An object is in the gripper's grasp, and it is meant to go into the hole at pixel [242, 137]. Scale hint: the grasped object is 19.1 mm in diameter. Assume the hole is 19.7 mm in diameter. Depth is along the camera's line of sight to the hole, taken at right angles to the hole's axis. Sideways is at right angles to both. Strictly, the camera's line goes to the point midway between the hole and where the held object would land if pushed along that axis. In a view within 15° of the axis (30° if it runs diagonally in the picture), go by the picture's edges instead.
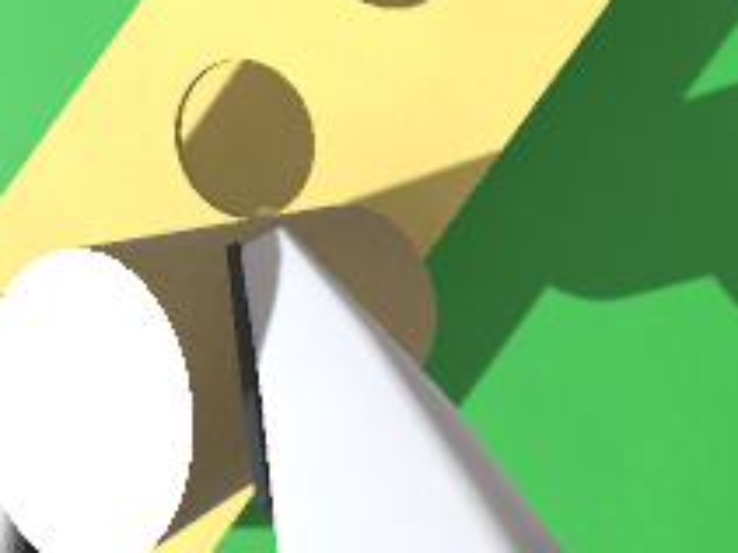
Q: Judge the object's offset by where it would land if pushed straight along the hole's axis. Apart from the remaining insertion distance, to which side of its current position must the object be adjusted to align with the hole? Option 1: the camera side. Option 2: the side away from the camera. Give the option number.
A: 2

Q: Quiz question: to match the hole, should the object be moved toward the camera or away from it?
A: Away from it

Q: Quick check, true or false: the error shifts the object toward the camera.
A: True

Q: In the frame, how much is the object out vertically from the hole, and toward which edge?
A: 21 mm, toward the bottom edge

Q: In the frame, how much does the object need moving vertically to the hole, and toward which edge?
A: 21 mm, toward the top edge

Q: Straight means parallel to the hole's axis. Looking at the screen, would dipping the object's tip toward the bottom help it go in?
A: No

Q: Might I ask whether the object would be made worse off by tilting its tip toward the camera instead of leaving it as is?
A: Yes

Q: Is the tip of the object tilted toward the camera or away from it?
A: toward

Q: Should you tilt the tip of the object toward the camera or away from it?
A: away
